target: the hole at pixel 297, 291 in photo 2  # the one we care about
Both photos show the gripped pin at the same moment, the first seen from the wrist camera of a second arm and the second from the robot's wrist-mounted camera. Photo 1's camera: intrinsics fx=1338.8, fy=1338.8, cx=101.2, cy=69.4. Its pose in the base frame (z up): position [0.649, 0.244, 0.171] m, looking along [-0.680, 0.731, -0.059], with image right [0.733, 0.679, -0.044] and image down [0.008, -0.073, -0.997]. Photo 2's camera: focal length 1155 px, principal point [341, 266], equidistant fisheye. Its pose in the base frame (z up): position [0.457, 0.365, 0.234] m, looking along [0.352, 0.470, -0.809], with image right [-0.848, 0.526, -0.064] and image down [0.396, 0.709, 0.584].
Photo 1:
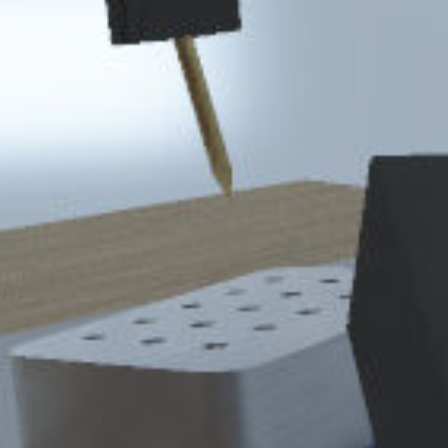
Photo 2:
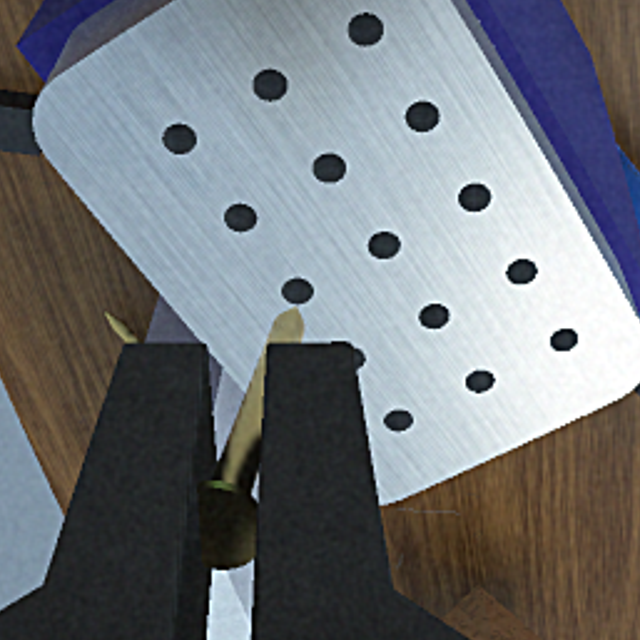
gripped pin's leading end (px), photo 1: [230, 200]
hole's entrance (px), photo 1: [309, 311]
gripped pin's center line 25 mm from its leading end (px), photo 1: [190, 63]
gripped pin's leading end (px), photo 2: [295, 308]
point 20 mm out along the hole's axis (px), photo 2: [295, 386]
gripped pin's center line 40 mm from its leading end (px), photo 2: [227, 496]
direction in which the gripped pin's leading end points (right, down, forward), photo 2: [0.10, -0.34, 0.93]
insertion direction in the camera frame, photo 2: [-0.02, -0.54, 0.84]
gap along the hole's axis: 21.0 mm
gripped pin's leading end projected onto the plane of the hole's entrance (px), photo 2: [298, 213]
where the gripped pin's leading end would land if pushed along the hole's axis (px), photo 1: [244, 322]

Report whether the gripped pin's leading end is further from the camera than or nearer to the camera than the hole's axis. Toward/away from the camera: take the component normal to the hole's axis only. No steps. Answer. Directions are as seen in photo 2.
nearer

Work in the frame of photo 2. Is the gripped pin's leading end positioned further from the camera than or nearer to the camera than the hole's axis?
nearer

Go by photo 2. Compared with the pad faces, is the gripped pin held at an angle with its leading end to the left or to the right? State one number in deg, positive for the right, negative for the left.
7

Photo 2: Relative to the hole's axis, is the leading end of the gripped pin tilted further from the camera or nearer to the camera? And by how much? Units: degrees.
further, 12°

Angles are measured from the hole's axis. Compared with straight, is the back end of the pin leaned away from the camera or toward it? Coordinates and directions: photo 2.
Toward the camera
